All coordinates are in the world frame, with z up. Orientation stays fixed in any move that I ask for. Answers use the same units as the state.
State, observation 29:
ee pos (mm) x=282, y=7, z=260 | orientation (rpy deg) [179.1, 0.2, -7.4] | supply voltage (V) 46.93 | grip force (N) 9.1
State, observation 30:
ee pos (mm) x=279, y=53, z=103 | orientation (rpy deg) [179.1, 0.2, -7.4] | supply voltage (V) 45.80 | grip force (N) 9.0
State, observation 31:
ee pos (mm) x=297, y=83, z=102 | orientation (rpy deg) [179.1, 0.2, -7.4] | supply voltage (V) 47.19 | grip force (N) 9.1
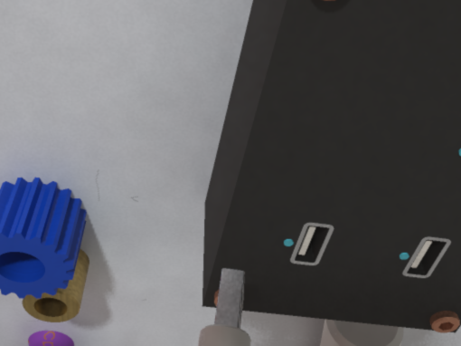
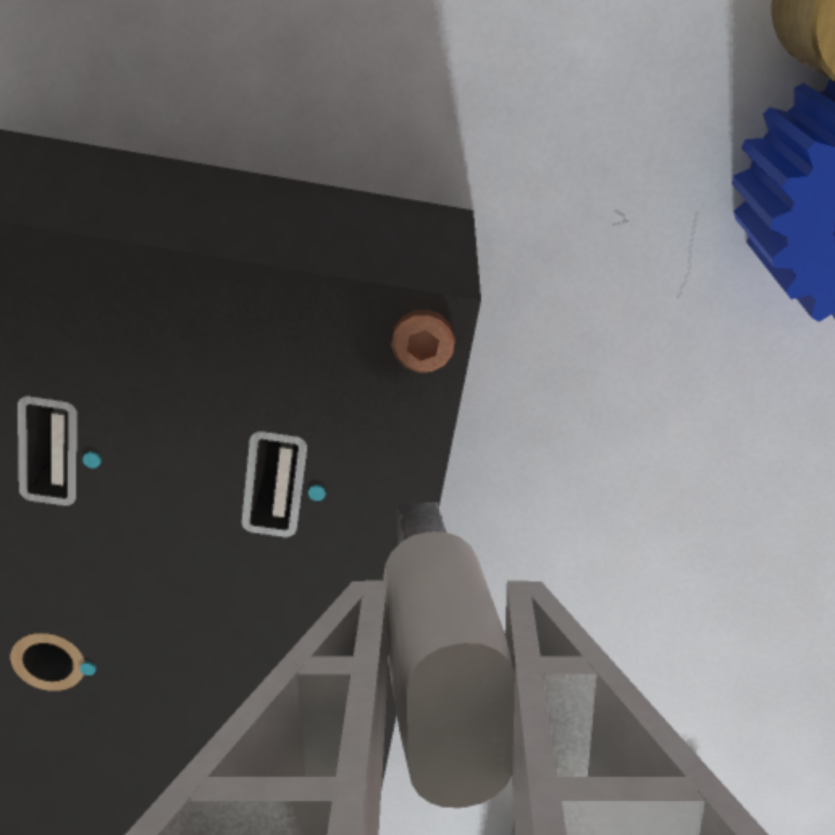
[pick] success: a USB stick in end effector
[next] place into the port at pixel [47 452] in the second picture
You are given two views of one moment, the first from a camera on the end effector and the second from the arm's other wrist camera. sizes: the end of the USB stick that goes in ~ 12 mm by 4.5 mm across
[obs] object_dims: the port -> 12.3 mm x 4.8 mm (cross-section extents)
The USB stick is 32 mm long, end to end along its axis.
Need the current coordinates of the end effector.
x=297, y=83, z=102
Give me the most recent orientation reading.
[179.1, 0.2, -7.4]
